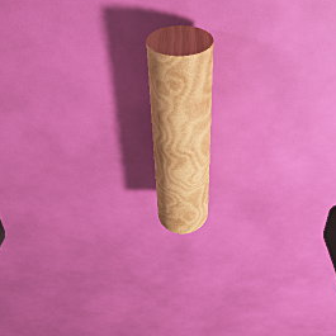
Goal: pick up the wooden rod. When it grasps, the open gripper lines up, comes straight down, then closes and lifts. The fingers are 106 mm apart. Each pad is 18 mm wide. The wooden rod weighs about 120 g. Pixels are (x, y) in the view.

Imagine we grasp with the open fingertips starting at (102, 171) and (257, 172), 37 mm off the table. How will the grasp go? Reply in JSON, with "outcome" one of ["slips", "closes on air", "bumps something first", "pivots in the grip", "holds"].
{"outcome": "slips"}
